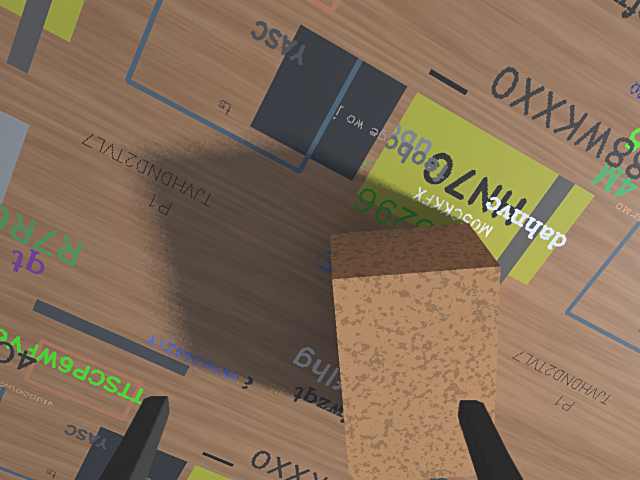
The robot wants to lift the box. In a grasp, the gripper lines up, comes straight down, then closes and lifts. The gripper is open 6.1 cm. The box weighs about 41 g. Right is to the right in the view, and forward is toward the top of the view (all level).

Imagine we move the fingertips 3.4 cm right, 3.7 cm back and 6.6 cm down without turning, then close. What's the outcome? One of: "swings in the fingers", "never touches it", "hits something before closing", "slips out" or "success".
success
